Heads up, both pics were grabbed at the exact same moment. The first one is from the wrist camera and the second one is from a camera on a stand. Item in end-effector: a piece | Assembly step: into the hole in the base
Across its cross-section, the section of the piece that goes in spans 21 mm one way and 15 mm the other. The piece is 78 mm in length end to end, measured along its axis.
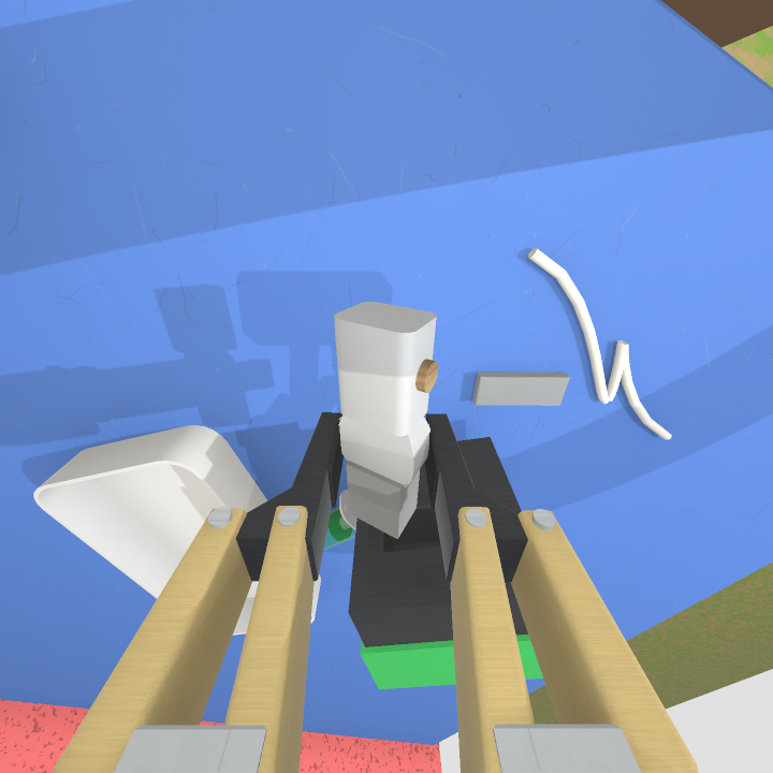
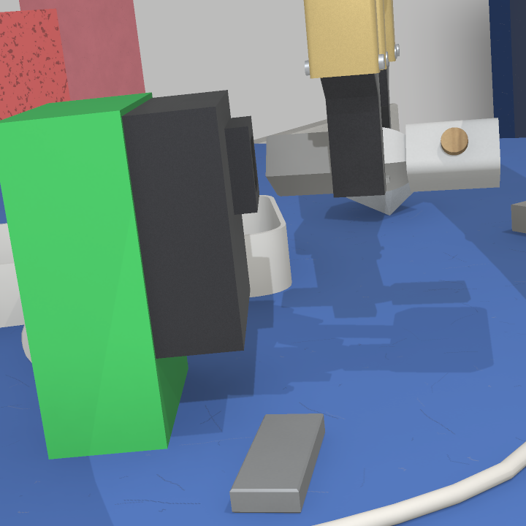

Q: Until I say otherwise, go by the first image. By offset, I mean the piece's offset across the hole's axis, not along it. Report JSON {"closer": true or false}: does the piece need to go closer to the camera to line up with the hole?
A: {"closer": true}
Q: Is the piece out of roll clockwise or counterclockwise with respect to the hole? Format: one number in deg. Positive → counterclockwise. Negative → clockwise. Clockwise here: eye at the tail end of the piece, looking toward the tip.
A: -30
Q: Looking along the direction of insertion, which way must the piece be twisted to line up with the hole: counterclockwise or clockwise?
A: counterclockwise
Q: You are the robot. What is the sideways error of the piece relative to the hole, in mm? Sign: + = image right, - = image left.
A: -9.4 mm
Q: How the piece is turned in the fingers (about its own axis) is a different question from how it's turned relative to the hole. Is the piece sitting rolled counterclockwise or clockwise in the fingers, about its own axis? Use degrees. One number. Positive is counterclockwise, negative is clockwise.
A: -30
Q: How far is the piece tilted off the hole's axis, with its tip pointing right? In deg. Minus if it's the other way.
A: -11
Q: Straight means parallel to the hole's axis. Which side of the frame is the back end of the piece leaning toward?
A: Right
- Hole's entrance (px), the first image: (412, 527)
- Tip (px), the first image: (383, 512)
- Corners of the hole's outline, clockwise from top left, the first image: (383, 511), (438, 505), (444, 544), (383, 550)
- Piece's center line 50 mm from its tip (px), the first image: (384, 404)
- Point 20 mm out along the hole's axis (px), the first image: (404, 492)
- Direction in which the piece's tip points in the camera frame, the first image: [-0.02, 0.86, 0.51]
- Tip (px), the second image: (272, 166)
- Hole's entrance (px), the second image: (254, 162)
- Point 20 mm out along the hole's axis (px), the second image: (312, 156)
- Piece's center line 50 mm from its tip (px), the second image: (414, 158)
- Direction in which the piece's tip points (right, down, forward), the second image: [-0.98, 0.04, 0.22]
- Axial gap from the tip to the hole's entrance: 5.7 mm
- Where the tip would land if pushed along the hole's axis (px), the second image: (256, 168)
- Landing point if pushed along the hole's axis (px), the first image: (385, 521)
